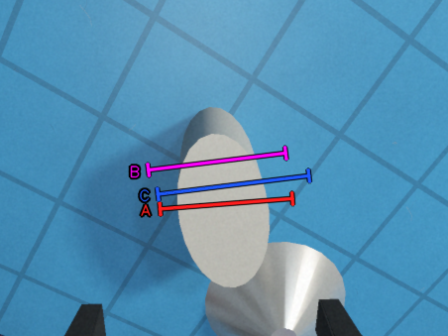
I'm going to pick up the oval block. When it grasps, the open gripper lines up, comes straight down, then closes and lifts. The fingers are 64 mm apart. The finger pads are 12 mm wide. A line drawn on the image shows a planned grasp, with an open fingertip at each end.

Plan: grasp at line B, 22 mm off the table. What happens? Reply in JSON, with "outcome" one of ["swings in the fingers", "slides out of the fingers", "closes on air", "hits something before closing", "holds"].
{"outcome": "holds"}
